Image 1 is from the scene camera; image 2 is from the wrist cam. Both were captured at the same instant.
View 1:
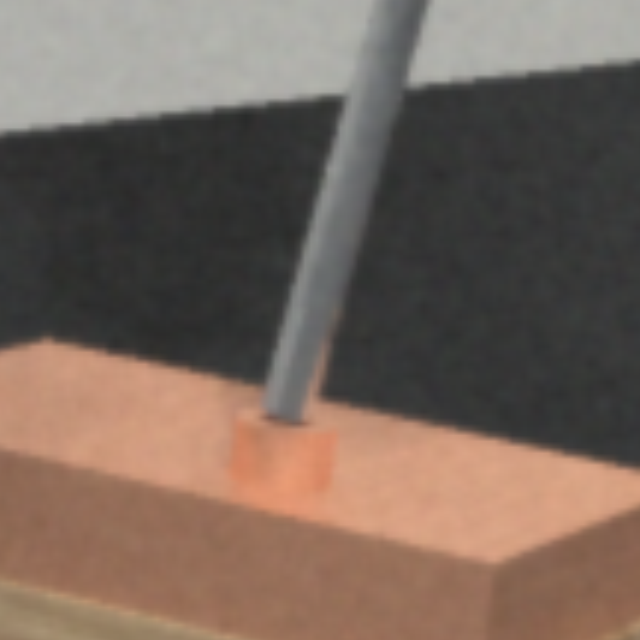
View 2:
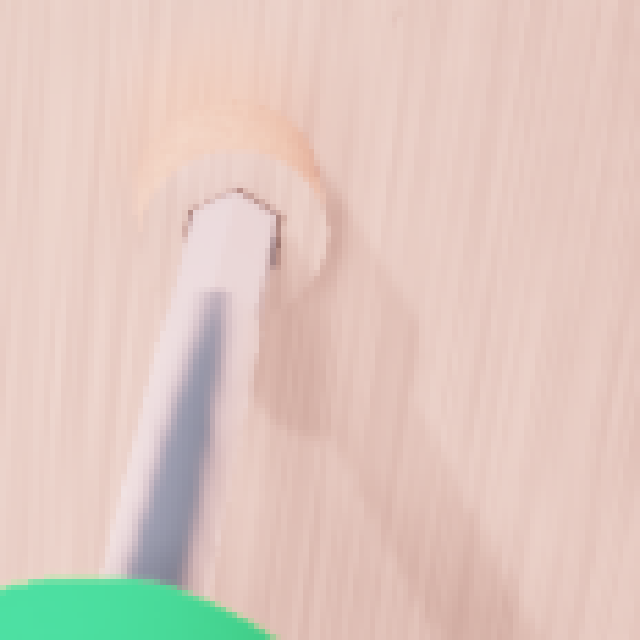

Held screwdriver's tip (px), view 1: (284, 415)
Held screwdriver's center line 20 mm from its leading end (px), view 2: (186, 443)
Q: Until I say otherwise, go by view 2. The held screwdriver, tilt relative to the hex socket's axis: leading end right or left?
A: Right
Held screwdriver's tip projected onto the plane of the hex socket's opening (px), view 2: (234, 227)
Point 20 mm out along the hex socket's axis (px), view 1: (314, 192)
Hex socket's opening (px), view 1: (287, 419)
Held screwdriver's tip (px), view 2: (234, 231)
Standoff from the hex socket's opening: 0.0004 m
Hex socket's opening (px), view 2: (232, 238)
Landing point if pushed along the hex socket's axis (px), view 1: (284, 420)
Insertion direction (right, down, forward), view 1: [-0.12, 0.97, 0.20]
